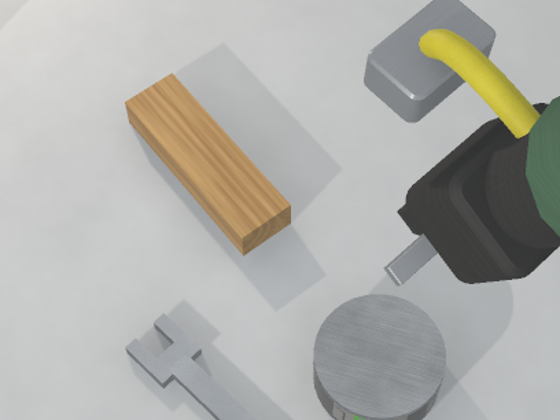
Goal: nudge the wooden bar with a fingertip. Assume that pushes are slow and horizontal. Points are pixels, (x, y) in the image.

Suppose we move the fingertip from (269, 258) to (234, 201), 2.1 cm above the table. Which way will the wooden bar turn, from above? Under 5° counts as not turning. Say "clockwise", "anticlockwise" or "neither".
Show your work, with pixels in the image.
In the image, it goes mostly up.
The center of mass is at (206, 162). Projected to the push's height, it's at (206, 156).
The push's line passes through the center of mass.
Pushing up, through the center of mass, slides it with almost no turn.
Answer: neither
